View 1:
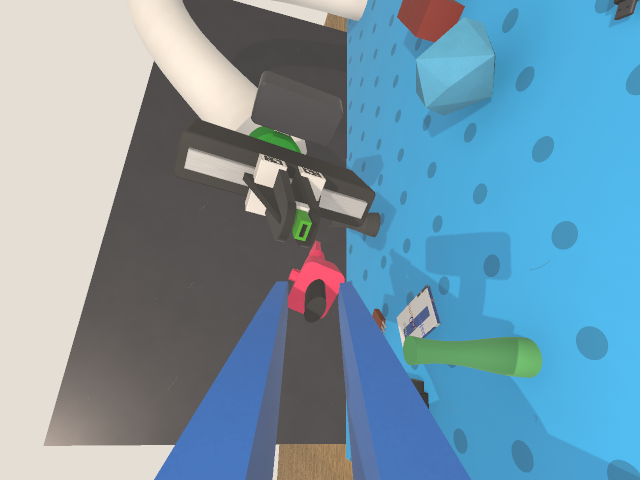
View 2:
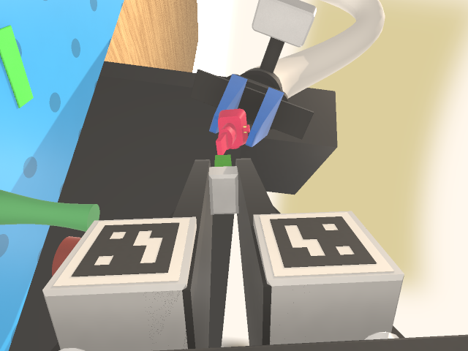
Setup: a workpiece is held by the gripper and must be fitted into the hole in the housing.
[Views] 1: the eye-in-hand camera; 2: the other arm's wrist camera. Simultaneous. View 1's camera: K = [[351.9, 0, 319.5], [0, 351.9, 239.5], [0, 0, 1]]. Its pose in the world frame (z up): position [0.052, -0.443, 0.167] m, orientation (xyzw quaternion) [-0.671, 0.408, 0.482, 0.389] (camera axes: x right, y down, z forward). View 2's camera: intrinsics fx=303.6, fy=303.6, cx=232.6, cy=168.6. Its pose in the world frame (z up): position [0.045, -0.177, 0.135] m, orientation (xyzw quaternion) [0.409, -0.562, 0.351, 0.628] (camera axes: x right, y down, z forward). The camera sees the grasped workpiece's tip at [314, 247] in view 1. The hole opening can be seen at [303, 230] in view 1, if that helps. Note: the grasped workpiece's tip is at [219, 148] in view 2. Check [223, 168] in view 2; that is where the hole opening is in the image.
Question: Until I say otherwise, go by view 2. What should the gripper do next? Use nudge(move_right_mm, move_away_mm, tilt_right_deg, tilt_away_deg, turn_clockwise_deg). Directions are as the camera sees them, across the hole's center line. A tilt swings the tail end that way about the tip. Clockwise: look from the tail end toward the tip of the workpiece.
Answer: nudge(1.5, 1.5, -12, 1, -5)
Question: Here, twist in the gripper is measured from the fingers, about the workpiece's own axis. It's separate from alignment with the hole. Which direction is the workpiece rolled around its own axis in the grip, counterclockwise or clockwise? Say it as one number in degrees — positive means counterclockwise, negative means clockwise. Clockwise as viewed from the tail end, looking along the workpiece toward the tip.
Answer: -25
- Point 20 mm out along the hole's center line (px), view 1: [310, 249]
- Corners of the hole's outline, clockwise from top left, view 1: [303, 223], [307, 225], [303, 237], [298, 236]
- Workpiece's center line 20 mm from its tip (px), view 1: [314, 267]
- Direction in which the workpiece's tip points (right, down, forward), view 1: [-0.02, -0.37, 0.93]
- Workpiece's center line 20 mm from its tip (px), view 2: [227, 136]
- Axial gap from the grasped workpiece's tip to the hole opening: 20.1 mm
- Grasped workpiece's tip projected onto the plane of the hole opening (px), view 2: [219, 164]
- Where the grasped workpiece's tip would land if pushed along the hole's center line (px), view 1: [306, 228]
